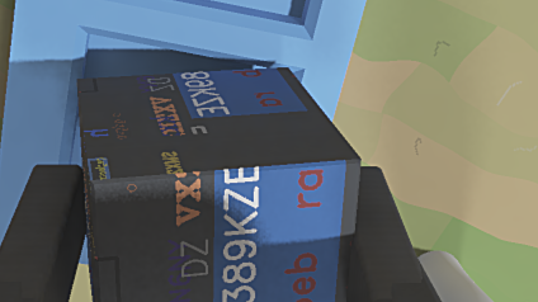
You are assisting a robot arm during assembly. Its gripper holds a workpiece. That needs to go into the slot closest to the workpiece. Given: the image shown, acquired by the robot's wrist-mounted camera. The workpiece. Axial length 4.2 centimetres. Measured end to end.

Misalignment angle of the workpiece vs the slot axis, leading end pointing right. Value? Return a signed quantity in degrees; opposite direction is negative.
-11
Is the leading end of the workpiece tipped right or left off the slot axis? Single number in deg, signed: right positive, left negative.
-11
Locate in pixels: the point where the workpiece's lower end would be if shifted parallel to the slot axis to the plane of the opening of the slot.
(186, 151)
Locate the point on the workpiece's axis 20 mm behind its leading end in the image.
(203, 216)
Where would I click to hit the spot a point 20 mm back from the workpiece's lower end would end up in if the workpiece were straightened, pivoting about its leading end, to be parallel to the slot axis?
(181, 218)
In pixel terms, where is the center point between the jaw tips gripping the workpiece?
(208, 200)
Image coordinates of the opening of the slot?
(172, 149)
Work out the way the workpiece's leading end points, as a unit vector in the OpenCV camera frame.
[-0.21, -0.42, 0.89]
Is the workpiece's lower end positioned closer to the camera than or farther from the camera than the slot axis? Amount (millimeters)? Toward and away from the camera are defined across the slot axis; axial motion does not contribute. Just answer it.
0 mm
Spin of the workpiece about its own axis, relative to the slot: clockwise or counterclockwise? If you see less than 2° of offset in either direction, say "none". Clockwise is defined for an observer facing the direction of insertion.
counterclockwise
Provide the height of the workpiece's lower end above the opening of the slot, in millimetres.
7
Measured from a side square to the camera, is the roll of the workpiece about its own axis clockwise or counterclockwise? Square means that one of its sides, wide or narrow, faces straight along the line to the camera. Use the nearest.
clockwise
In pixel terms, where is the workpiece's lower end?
(185, 167)
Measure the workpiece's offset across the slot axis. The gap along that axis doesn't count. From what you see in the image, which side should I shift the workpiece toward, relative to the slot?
The left
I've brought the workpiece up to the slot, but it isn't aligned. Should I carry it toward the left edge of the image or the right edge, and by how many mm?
The left edge, 3 mm
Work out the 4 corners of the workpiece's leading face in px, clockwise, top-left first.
(79, 80), (285, 68), (277, 243), (90, 261)
